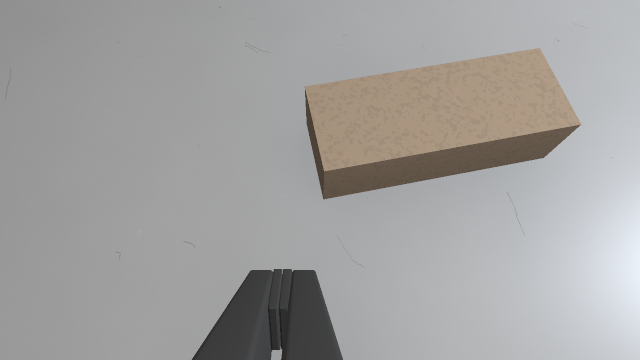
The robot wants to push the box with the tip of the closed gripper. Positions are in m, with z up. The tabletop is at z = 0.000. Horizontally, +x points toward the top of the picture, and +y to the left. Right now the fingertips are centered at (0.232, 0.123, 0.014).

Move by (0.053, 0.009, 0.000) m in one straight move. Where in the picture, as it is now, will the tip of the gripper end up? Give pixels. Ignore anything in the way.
(262, 131)

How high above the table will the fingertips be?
0.014 m

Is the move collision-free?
Yes.

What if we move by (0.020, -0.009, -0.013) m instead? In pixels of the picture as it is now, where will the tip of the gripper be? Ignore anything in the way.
(315, 233)

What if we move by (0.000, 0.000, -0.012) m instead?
(287, 295)

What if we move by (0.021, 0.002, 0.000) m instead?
(279, 220)

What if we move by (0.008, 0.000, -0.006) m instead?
(286, 264)
